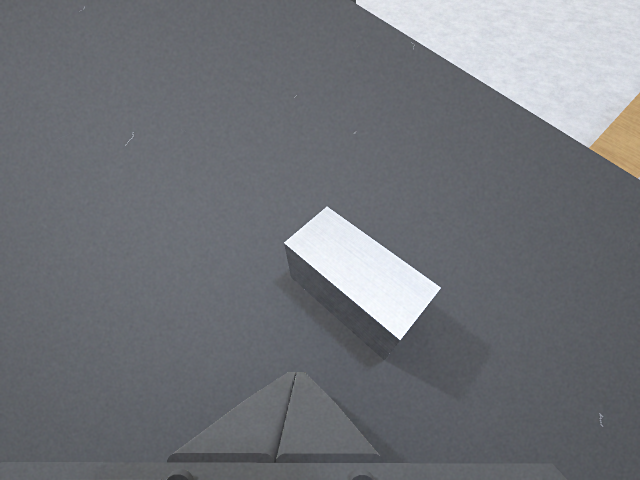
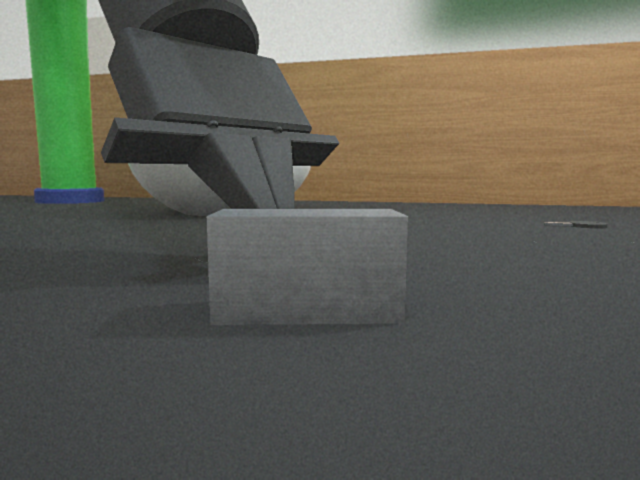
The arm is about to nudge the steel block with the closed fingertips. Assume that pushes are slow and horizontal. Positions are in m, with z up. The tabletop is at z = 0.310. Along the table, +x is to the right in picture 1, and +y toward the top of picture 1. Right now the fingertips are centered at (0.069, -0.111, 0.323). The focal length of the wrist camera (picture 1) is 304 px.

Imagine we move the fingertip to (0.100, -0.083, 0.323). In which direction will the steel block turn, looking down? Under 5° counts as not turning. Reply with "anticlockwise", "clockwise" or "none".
anticlockwise

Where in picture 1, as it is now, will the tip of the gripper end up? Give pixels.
(375, 304)
